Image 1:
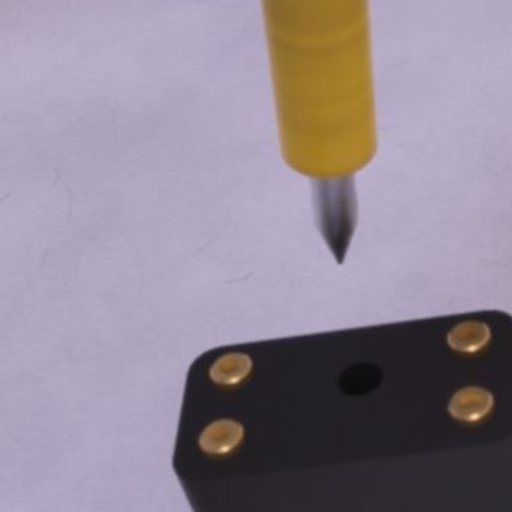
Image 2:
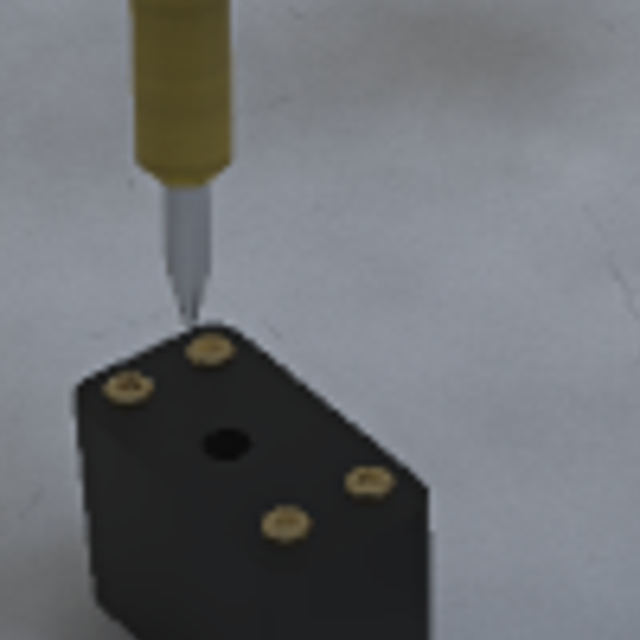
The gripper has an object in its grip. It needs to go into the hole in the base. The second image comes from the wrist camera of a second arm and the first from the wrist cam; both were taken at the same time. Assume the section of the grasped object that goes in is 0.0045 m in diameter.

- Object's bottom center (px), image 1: (340, 261)
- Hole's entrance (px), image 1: (360, 378)
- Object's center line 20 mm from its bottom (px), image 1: (327, 126)
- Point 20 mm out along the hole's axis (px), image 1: (318, 243)
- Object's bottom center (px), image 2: (190, 330)
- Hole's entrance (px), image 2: (226, 444)
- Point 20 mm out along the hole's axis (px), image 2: (215, 282)
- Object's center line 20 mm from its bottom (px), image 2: (184, 135)
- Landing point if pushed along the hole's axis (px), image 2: (199, 450)
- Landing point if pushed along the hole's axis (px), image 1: (370, 360)

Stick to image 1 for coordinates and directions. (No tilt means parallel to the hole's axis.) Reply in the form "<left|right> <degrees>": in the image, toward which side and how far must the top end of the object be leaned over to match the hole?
left 7

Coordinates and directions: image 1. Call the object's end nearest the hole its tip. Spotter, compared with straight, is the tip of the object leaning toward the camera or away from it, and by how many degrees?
Away from the camera, 11°

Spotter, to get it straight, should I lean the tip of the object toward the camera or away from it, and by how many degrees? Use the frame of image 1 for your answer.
Toward the camera, 11°

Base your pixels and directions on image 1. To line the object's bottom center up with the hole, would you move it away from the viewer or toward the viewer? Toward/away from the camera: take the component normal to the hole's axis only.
Toward

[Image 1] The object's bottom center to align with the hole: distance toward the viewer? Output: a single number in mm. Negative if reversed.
2.3

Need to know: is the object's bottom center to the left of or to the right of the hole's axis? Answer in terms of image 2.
Left

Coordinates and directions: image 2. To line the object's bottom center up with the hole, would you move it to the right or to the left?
Right
